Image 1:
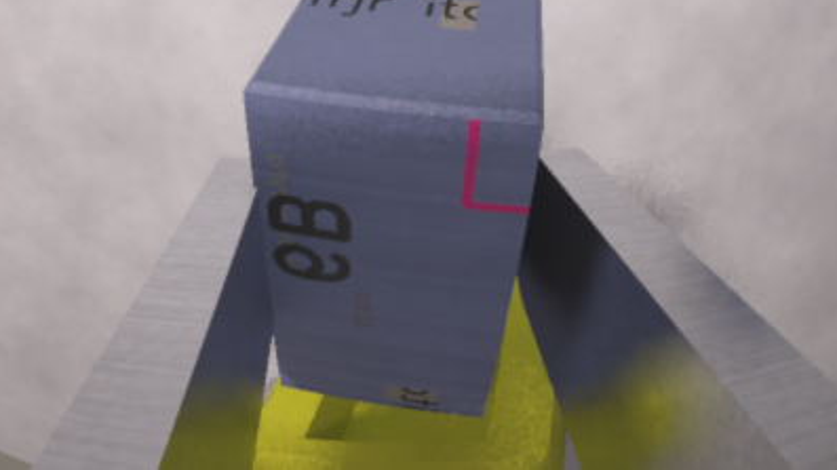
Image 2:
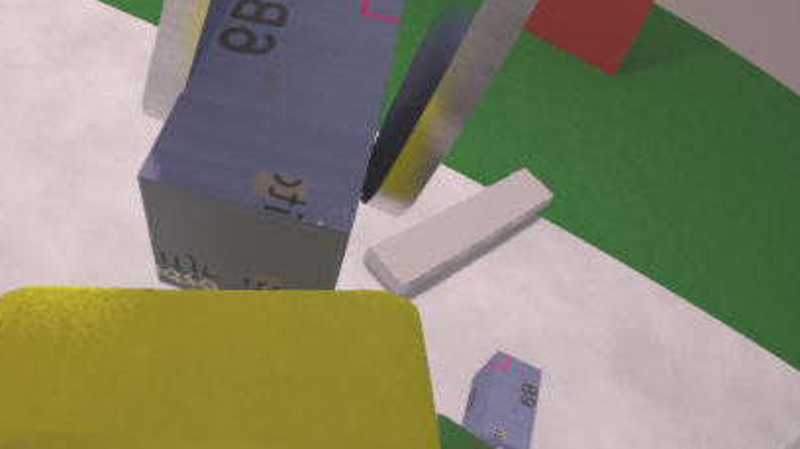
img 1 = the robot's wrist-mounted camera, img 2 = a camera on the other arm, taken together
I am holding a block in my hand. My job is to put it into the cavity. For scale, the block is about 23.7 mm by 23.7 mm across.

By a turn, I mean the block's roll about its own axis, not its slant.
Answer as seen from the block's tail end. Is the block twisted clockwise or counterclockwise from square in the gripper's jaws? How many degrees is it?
clockwise, 13°
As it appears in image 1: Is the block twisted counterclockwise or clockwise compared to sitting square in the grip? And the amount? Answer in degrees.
clockwise, 13°
